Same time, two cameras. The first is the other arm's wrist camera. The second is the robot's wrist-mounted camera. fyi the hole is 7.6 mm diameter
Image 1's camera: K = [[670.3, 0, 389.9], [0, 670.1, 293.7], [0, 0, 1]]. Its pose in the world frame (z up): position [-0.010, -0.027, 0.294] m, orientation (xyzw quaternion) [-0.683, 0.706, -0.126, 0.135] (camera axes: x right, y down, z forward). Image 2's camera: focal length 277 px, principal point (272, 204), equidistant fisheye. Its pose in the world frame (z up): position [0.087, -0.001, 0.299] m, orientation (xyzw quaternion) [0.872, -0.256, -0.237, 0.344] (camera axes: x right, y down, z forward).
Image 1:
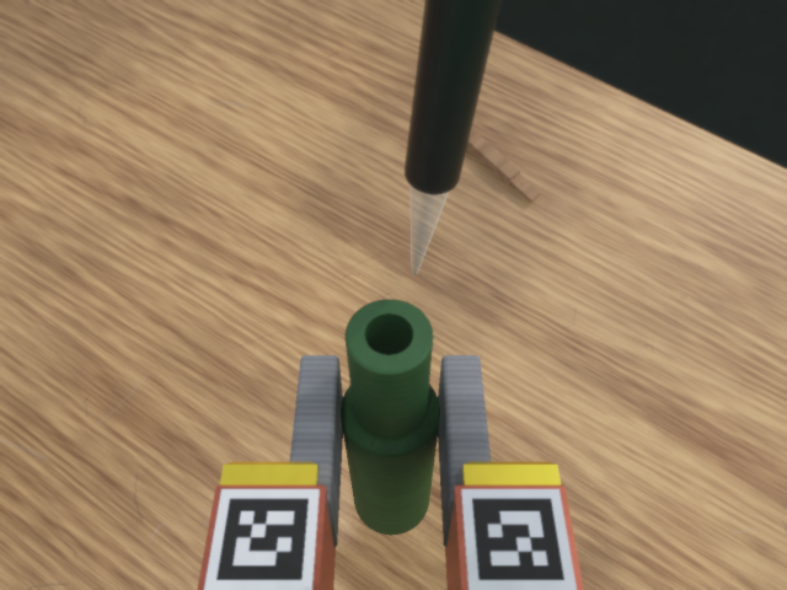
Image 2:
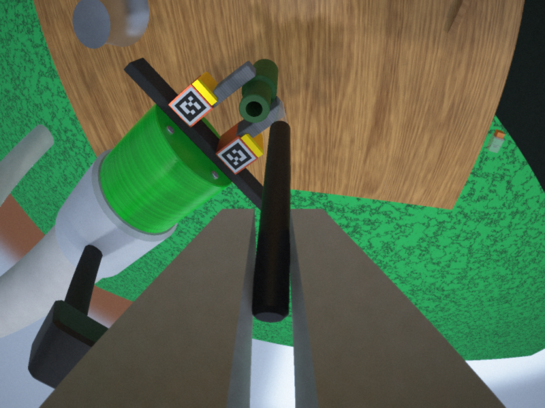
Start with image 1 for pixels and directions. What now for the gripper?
Tilt the held nozzle's rear end 4° left and 4° away from the camera, pivoting on its leading end. Shift the held nozzle 4.0 mm left and 12.1 mm towards the camera. Then push it straight in.
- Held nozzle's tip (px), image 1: (414, 271)
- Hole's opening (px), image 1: (389, 333)
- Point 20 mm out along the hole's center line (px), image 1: (387, 254)
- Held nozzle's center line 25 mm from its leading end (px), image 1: (432, 170)
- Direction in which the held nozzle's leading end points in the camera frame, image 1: [-0.07, 0.52, 0.85]
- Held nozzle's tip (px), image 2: (281, 101)
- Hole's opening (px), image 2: (254, 109)
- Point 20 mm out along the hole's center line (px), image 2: (249, 127)
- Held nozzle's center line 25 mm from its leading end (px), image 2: (280, 130)
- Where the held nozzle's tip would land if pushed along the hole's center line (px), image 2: (281, 101)
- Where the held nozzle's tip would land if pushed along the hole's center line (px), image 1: (414, 272)

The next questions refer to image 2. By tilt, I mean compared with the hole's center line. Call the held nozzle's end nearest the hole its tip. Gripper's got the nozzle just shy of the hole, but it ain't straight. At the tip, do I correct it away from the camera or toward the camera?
Away

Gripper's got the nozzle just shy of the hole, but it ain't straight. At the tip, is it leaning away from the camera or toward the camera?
Toward

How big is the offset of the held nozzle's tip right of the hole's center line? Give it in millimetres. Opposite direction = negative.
11.5
